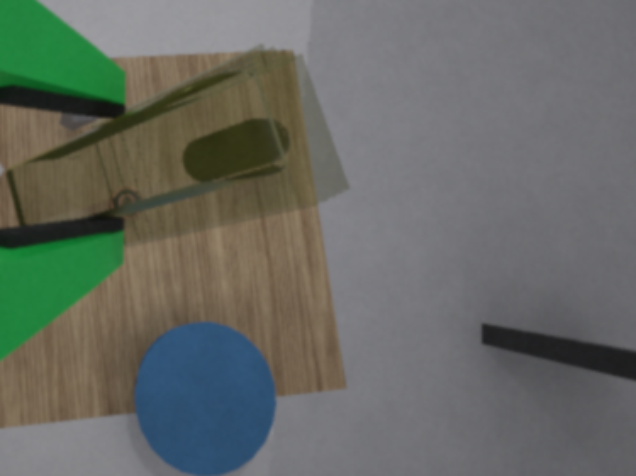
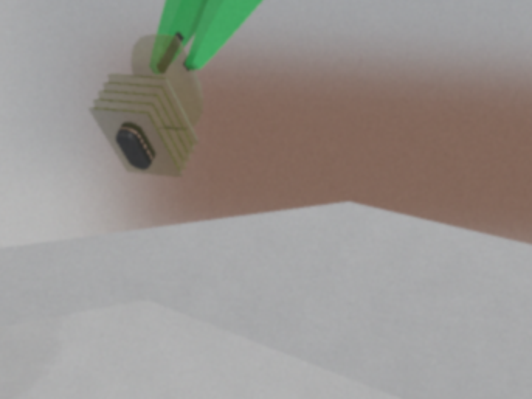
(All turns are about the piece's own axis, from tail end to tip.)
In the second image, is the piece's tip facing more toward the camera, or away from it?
toward
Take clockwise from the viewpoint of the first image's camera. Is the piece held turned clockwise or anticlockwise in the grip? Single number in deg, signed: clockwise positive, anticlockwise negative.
-17
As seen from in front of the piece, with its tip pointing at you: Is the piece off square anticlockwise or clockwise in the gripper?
clockwise
